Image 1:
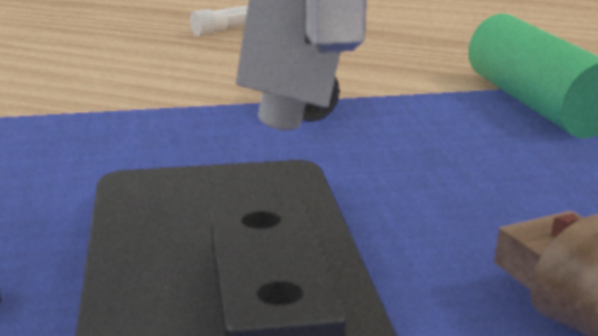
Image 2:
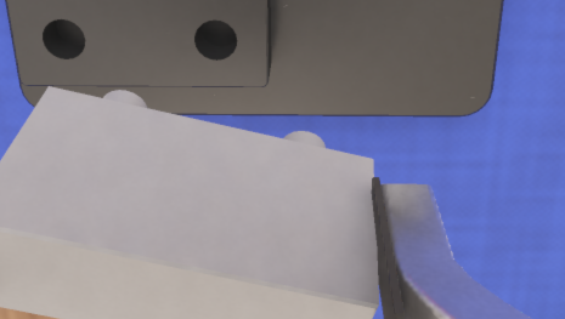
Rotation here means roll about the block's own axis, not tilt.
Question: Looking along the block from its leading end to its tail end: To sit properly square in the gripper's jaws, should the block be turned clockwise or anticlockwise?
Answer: clockwise
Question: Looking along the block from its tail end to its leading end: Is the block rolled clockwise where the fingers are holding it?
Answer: yes
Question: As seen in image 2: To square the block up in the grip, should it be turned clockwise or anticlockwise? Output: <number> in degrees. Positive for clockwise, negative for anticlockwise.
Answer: -14
